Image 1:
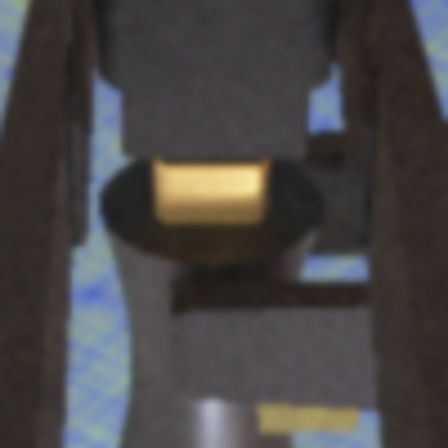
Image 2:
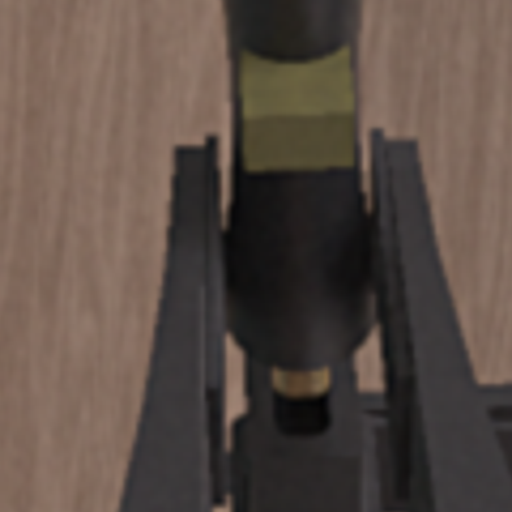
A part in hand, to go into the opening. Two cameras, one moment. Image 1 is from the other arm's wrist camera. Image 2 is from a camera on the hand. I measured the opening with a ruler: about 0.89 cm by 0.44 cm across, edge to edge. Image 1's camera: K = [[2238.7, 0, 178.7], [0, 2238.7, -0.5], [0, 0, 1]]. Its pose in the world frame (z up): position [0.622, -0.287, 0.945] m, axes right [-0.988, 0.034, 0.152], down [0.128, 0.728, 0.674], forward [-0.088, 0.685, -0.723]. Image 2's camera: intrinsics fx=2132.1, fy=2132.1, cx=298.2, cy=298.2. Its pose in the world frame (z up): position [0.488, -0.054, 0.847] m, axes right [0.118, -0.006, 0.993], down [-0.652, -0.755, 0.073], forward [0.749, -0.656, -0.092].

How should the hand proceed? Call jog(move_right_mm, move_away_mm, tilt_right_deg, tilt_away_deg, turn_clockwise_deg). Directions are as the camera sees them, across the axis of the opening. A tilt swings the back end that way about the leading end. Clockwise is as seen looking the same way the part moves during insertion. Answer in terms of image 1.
jog(0.1, 0.0, 0, 0, 0)
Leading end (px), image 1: (211, 148)
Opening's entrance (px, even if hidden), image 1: (213, 113)
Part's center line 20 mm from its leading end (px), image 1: (208, 316)
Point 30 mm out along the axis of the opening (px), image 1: (209, 363)
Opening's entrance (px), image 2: (301, 398)
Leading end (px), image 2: (300, 360)
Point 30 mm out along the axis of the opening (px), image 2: (294, 72)
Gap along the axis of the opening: 3.8 mm
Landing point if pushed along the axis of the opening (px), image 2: (301, 397)
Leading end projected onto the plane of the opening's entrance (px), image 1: (212, 113)
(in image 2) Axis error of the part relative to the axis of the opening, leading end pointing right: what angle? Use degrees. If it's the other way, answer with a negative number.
0
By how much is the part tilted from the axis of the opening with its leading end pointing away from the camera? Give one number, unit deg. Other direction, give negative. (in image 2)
0
